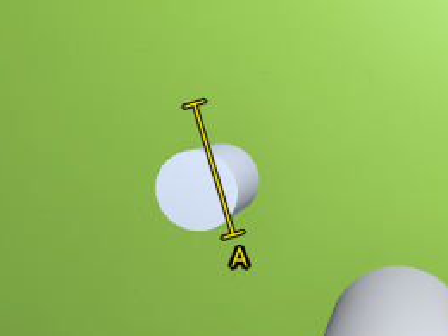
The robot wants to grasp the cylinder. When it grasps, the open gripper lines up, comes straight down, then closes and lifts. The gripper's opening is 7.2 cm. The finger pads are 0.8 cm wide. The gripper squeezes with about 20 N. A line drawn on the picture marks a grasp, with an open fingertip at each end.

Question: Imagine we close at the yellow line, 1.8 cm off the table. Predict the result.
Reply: It's held firmly, and lifts cleanly.
